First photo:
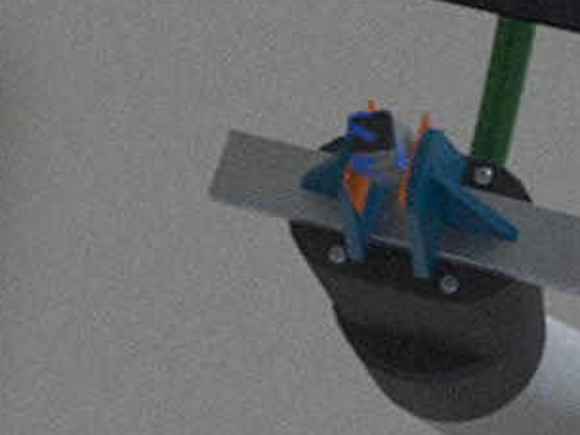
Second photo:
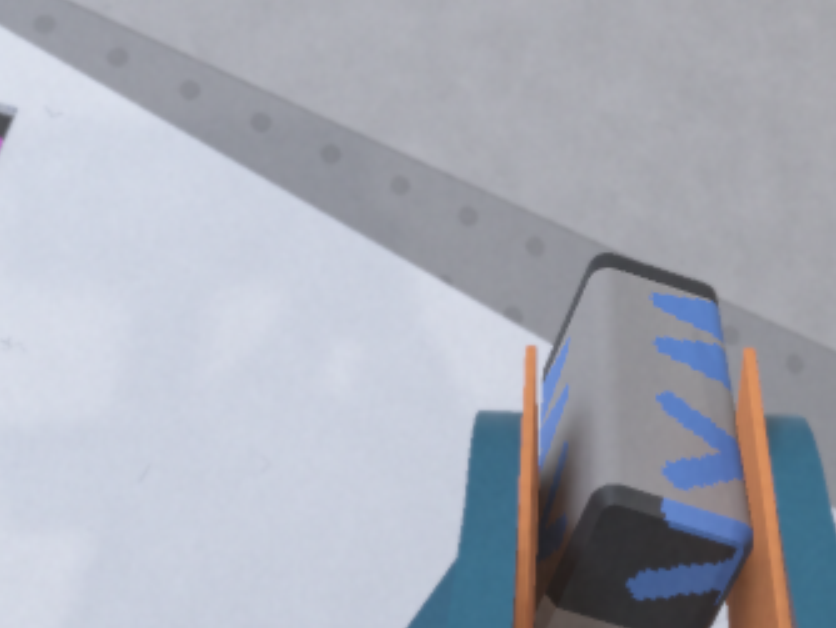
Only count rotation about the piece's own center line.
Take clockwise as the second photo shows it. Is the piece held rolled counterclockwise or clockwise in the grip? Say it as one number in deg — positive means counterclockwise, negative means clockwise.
-19.8
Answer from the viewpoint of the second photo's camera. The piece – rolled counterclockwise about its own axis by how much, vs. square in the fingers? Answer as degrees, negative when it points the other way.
-19.8
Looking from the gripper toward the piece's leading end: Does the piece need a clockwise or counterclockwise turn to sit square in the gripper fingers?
Counterclockwise
